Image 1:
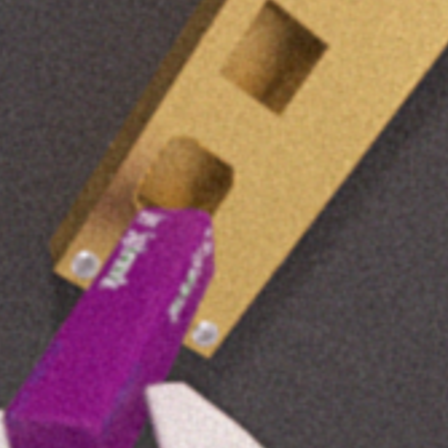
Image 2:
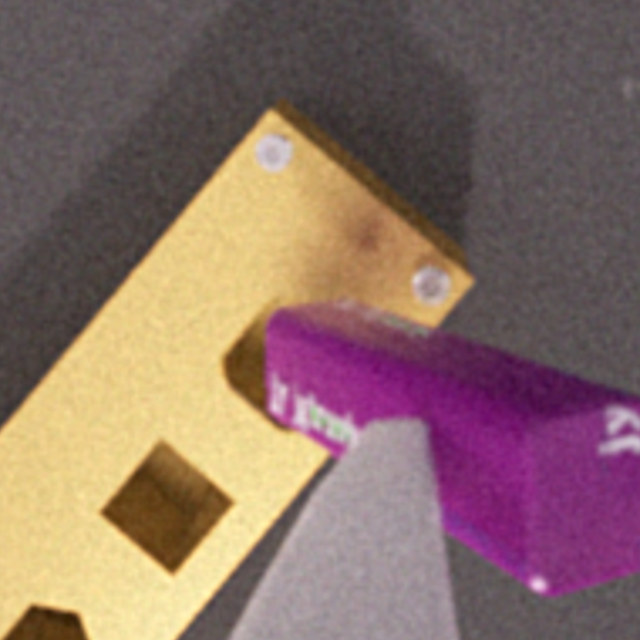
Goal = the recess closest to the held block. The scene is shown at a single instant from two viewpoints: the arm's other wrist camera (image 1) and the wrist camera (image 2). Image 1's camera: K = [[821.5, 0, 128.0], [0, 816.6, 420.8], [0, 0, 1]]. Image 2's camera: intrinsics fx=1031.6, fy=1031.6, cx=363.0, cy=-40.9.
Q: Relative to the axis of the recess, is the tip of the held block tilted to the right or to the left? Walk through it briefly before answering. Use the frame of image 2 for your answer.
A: Tip at (314, 356)
50 mm back along its center line: (475, 434)
If it were straight, that would be at (289, 509)
The difference has a component of 172.6 px to the right
At about 8.02 px/mm, that's 172.6 / 8.02 = 21.5 mm
Its back end leans asin(21.5 / 50) = 25° that way, so its tip points to the left
=> left
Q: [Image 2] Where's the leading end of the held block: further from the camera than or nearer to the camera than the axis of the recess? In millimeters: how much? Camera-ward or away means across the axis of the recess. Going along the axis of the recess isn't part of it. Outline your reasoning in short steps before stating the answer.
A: Image 2: tip at (314, 356), recess at (286, 364)
Image 1: tip at (176, 243), recess at (186, 188)
Let g be the gap along the axis, d the offset away from image 2's camera, and s the offset to the right in image 2
s ≈ 4.6 mm
In image 2 it looks -2.3 mm out along the axis: 0.36 g + 0.93 d - 0.03 s = -2.3
In image 1 it looks 8.4 mm out along the axis: 0.34 g - 0.68 d - 0.65 s = 8.4
Solving: g = 16.3 mm, d = -8.6 mm
=> 8.6 mm nearer
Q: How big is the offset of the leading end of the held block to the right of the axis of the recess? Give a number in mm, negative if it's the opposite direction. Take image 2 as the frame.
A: 4.6
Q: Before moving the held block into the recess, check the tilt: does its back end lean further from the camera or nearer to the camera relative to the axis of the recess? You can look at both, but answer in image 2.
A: nearer
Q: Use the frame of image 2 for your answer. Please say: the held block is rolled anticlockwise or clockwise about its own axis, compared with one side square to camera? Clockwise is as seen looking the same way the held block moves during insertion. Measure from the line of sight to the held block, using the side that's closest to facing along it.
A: anticlockwise
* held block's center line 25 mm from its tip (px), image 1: (144, 301)
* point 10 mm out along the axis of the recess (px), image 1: (195, 200)
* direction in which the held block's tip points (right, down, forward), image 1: [0.31, -0.64, 0.70]
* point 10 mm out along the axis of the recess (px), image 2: (281, 386)
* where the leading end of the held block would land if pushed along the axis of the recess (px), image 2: (320, 324)
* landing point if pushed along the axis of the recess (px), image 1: (163, 222)
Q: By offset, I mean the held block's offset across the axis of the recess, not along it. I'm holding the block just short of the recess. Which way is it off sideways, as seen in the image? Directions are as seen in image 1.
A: Left.
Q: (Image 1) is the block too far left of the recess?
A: yes
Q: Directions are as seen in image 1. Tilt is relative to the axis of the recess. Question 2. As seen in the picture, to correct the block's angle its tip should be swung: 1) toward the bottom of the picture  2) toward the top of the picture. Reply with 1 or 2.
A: 1
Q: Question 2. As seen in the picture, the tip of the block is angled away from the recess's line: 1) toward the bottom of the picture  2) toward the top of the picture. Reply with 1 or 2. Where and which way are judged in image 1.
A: 2
